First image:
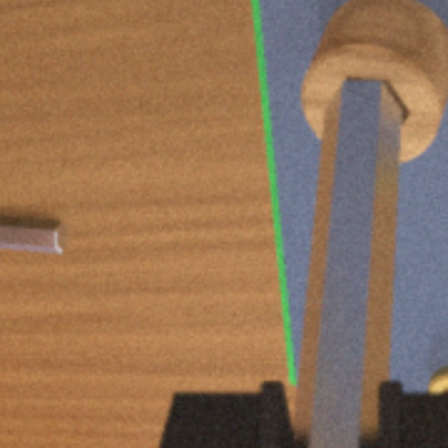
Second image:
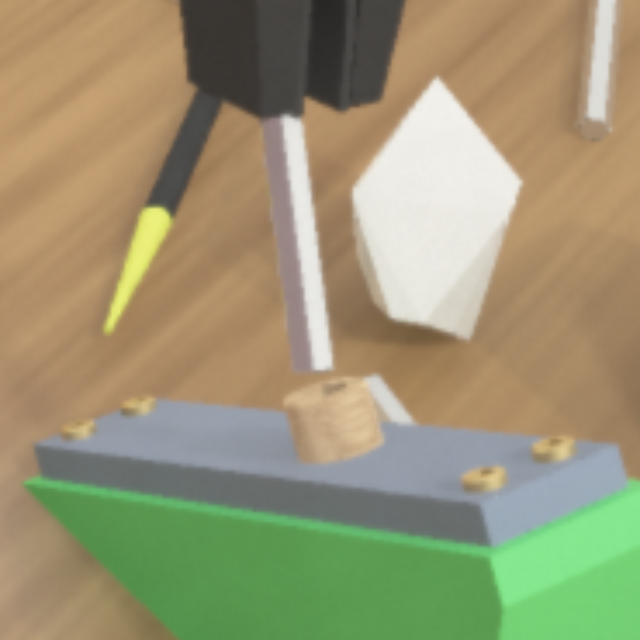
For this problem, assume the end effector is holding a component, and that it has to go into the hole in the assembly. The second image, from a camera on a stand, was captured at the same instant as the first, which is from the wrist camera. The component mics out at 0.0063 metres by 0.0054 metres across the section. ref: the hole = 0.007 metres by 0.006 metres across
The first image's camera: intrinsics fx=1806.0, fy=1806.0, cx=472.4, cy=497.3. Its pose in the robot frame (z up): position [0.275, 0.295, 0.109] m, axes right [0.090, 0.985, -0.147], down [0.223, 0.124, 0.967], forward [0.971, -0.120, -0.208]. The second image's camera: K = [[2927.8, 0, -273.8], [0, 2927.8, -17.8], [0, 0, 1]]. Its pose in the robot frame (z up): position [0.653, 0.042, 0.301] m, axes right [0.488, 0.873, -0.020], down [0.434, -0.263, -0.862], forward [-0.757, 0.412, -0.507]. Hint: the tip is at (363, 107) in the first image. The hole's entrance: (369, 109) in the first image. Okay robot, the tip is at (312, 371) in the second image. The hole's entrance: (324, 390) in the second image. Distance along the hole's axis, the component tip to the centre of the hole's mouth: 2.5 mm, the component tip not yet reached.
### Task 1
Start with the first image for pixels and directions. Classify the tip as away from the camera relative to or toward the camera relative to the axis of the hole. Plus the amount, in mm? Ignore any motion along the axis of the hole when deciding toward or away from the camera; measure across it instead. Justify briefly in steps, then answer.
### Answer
The first image: tip at (363, 107), hole at (369, 109)
The second image: tip at (312, 371), hole at (324, 390)
Let g be the gap along the axis, d the offset away from the first image's camera, and s the offset to the right in the first image
s ≈ -0.5 mm
In the first image it looks 0.0 mm out along the axis: 0.59 g + 0.81 d = 0.0
In the second image it looks 2.8 mm out along the axis: 0.97 g - 0.22 d + 0.05 s = 2.8
Solving: g = 2.5 mm, d = -1.8 mm
=> Toward, 1.8 mm
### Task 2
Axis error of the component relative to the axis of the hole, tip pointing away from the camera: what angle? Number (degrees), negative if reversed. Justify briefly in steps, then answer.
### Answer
Tip at (363, 107)
30 mm back along its center line: (345, 350)
If it were straight, that would be at (272, 349)
The difference has a component of 20.3 px toward the camera
At about 10.31 px/mm, that's 20.3 / 10.31 = 2.0 mm
Its back end leans asin(2.0 / 30) = 4° that way, so its tip points away from the camera
=> 4
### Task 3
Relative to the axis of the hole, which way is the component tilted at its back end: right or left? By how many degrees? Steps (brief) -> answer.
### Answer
Tip at (363, 107)
30 mm back along its center line: (345, 350)
If it were straight, that would be at (272, 349)
The difference has a component of 68.9 px right
At about 14.41 px/mm, that's 68.9 / 14.41 = 4.8 mm
Its back end leans asin(4.8 / 30) = 9° that way, so its tip points left
=> Right, 9°
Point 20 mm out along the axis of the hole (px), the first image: (313, 258)
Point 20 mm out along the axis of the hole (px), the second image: (286, 250)
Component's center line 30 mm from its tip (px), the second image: (284, 155)
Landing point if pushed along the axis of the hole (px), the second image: (317, 389)
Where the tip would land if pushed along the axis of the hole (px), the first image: (370, 90)
